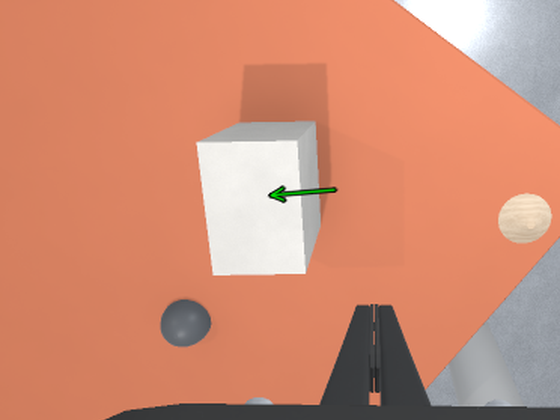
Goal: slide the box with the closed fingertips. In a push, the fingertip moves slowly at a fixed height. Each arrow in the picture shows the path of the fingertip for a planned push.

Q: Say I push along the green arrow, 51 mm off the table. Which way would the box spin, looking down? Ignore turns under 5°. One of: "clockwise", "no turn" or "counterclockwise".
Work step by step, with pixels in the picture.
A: The push goes from [334, 189] to [271, 195].
In the picture, it goes mostly left.
The center of mass is at [269, 190]. Projected to the push's height, it's at [266, 194].
The push's line passes through the center of mass.
Pushing left, through the center of mass, slides it with almost no turn.
Answer: no turn
